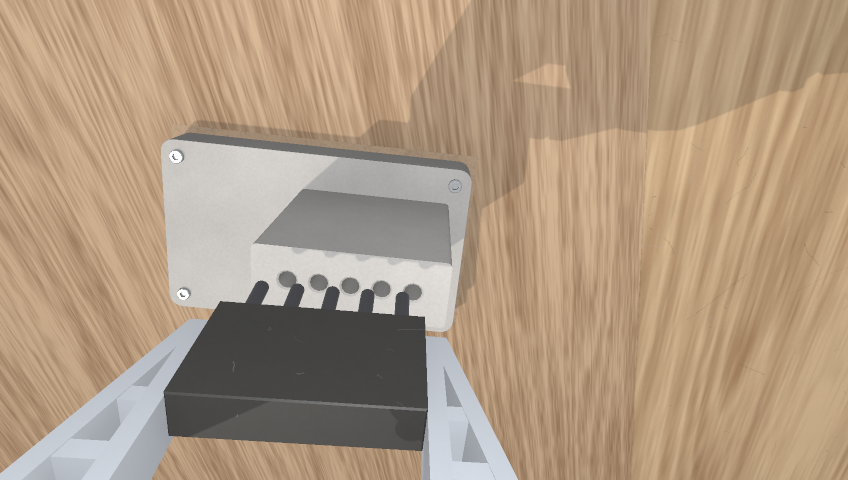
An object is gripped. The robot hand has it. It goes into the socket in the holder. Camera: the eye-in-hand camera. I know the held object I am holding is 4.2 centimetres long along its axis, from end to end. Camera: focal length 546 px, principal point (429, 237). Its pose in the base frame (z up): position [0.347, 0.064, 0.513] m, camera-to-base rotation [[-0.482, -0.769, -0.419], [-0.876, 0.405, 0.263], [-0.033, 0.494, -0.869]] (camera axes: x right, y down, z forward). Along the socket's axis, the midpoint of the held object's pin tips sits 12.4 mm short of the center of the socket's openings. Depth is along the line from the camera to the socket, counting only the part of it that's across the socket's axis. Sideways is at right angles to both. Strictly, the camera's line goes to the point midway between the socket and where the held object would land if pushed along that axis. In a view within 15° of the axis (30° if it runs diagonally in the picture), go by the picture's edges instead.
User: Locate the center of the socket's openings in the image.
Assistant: (350, 286)

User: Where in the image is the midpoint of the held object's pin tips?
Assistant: (332, 292)

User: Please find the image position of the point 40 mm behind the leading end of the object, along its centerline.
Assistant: (299, 415)

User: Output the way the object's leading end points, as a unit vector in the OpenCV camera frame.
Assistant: [-0.03, -0.41, 0.91]

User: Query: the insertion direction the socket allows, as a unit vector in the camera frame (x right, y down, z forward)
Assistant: [0.02, -0.34, 0.94]

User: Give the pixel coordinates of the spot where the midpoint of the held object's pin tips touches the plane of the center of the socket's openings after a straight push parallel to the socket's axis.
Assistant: (341, 270)

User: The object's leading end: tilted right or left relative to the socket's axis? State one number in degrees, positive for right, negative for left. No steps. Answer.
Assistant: -3.8

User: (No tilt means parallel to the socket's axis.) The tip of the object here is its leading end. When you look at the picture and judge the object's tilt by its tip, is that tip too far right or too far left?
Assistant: The tip is too far left.

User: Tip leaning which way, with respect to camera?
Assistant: Toward the camera.

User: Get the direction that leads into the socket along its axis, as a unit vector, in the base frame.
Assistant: [-0.14, 0.10, -0.99]

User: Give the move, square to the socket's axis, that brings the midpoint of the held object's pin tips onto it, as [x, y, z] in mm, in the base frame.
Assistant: [-4.7, 0.5, 0.7]

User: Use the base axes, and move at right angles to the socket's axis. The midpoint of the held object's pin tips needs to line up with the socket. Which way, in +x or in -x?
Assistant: -x

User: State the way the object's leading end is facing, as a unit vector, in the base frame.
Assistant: [-0.06, 0.10, -0.99]

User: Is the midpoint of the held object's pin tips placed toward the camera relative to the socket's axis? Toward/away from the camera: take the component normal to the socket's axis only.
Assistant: yes

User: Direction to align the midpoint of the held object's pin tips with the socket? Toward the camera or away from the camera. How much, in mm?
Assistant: away, 3.4 mm

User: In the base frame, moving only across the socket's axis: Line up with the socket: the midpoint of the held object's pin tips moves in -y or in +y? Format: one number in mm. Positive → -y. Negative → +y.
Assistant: -0.5
